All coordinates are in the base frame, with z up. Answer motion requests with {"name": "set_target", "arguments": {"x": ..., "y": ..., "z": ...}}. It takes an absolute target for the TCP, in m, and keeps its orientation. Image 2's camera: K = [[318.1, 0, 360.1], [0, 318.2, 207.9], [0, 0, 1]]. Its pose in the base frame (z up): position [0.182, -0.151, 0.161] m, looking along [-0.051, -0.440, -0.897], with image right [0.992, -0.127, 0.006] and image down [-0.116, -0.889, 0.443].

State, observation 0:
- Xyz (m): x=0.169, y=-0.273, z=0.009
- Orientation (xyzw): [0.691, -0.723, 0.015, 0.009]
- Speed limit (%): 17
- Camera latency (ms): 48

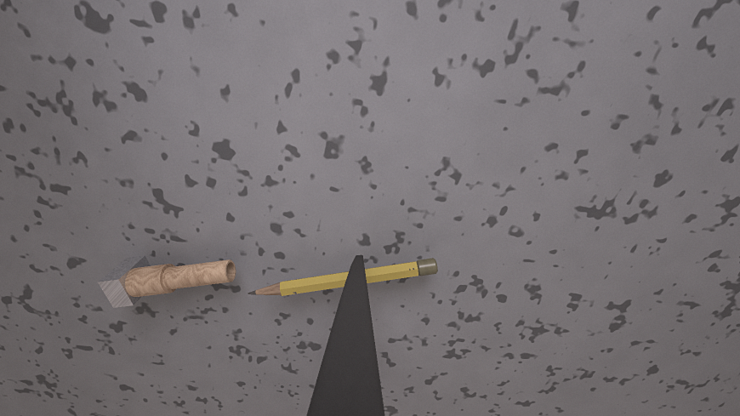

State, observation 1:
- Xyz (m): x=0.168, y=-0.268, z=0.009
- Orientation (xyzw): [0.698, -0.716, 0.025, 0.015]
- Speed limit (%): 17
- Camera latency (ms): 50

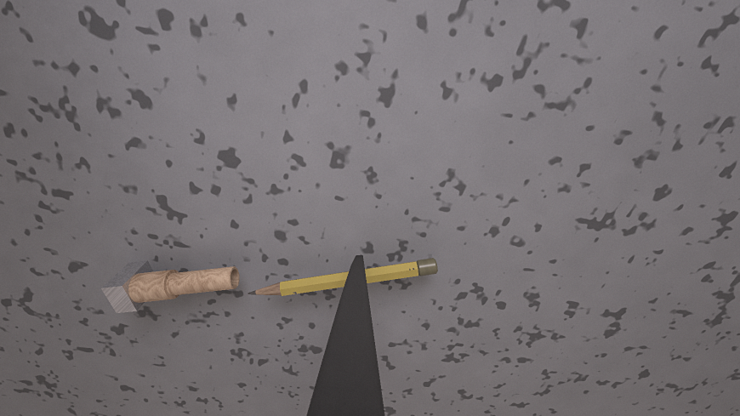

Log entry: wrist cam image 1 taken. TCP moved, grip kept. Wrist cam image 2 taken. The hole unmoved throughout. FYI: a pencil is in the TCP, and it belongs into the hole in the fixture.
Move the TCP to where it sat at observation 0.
{"name": "set_target", "arguments": {"x": 0.169, "y": -0.273, "z": 0.009}}

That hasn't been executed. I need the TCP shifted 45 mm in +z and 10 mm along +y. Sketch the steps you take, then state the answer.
Now at x=0.168, y=-0.268, z=0.009
Move by x=0.000, y=0.010, z=0.045
x: 0.168 + 0.000 = 0.168
y: -0.268 + 0.010 = -0.258
z: 0.009 + 0.045 = 0.054
=> {"name": "set_target", "arguments": {"x": 0.168, "y": -0.258, "z": 0.054}}

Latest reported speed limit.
17%
